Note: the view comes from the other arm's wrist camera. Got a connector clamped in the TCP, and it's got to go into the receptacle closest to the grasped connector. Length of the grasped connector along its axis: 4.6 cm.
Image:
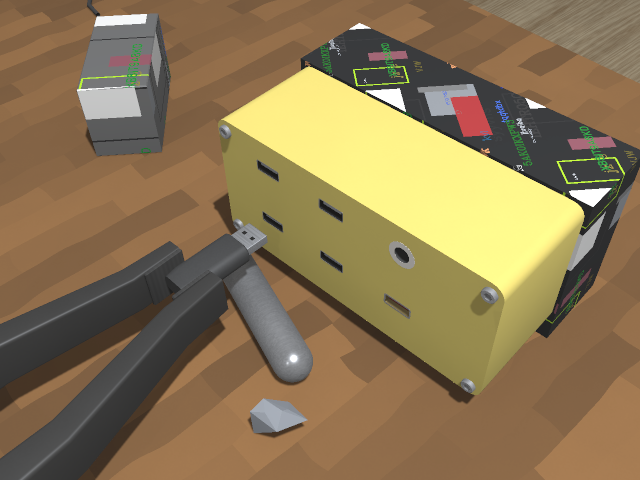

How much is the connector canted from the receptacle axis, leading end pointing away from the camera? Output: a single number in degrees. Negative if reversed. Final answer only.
-2
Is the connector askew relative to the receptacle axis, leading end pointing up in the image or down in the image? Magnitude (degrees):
Down, 2 deg
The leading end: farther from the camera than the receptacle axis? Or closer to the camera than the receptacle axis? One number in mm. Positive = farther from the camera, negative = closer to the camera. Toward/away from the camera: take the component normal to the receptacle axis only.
-0.1
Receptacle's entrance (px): (272, 221)
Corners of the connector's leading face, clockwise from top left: (249, 222), (267, 235), (268, 242), (250, 229)
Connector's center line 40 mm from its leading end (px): (186, 281)
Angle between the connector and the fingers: 3 deg
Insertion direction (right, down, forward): [0.68, -0.54, 0.49]
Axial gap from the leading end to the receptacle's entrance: 8.9 mm
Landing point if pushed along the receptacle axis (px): (272, 221)
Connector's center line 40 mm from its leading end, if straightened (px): (189, 283)
